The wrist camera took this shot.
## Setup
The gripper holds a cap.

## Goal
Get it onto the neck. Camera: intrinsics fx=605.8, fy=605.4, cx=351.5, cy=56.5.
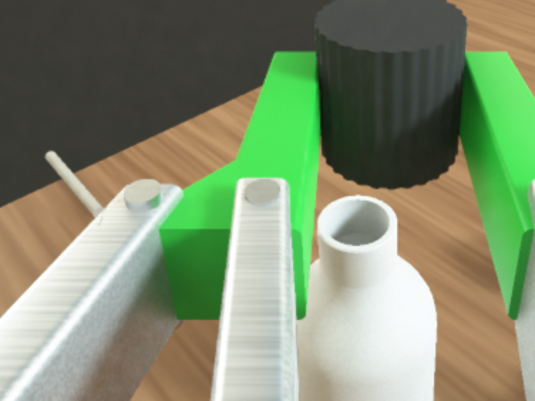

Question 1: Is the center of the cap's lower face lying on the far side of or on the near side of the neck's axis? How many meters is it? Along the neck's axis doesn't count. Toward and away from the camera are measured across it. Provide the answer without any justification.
Near side, 0.0162 m
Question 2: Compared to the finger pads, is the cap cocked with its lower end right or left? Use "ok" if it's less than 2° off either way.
ok
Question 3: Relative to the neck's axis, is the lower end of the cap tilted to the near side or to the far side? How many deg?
Near side, 0.2°
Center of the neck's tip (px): [356, 221]
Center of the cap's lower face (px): [389, 145]
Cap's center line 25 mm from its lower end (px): [390, 34]
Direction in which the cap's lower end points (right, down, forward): [0.02, 0.89, 0.46]
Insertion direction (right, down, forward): [0.03, 0.89, 0.46]
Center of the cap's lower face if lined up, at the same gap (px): [352, 103]
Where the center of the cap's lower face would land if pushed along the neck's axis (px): [389, 270]
